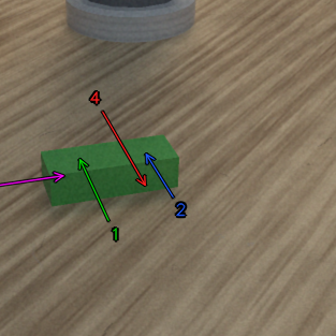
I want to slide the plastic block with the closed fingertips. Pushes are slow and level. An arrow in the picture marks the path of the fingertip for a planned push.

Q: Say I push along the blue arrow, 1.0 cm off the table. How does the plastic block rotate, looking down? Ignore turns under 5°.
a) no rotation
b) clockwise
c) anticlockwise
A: c

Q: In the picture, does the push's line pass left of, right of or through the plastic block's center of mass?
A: Right of it

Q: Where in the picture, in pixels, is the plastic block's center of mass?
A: (109, 169)

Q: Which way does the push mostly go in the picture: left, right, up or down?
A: up
